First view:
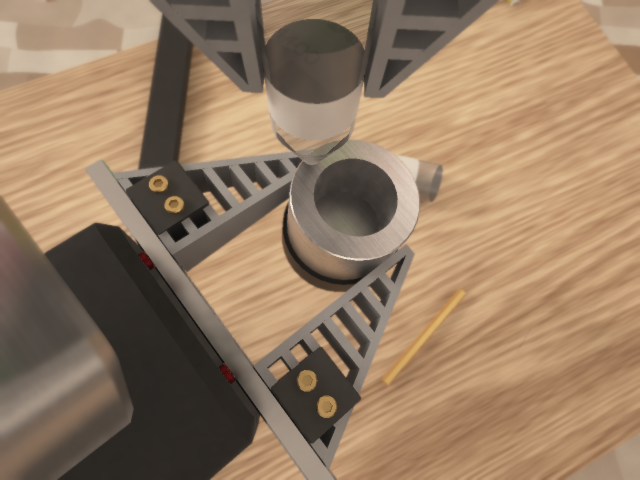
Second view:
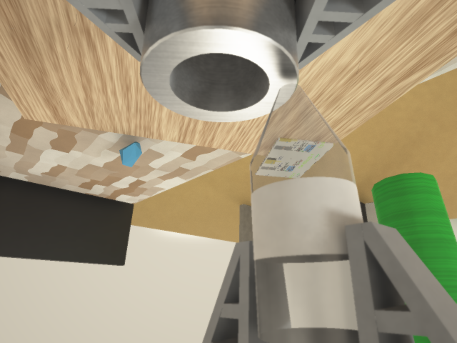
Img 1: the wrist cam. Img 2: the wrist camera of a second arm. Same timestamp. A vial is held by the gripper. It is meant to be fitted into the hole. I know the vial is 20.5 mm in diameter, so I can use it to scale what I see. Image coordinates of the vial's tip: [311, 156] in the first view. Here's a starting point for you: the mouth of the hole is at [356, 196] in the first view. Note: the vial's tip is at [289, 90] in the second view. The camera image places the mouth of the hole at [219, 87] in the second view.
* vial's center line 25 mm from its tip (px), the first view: [313, 100]
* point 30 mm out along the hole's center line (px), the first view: [382, 137]
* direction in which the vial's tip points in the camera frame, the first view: [-0.04, 0.31, 0.95]
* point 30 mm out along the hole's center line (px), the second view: [215, 209]
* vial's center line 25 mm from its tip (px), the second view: [301, 193]
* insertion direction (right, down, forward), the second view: [0.02, -0.95, 0.30]
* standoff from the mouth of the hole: 2.3 mm
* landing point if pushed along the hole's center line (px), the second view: [289, 81]
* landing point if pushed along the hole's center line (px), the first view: [311, 161]

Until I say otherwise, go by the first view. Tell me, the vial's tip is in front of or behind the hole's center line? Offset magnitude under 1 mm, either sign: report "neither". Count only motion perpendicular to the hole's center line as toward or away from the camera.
behind

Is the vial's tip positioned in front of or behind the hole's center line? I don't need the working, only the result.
behind

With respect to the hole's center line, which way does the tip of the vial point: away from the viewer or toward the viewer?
away

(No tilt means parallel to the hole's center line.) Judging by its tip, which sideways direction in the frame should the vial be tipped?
Left
